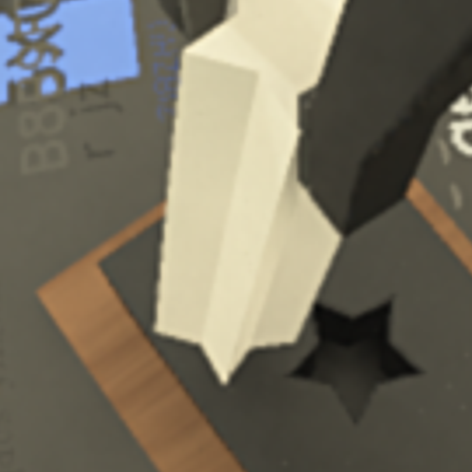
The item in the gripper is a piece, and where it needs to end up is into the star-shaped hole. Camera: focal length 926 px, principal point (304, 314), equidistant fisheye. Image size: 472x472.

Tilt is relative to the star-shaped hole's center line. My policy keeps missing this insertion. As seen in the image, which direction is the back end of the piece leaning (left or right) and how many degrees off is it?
Right, 10 degrees
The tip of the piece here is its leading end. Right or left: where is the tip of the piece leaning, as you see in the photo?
left
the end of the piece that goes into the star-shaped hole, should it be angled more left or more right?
right
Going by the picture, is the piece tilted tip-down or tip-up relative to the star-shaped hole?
tip-down
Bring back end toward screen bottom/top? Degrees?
Toward screen bottom, 8°
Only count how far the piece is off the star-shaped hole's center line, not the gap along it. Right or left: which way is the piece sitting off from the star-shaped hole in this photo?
left
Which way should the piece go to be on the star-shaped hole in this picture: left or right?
right
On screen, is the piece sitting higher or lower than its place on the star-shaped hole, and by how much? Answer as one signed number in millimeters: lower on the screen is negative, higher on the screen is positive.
+2.1 mm
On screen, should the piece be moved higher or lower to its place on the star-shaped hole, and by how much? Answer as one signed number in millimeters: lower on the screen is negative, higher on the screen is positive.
-2.1 mm
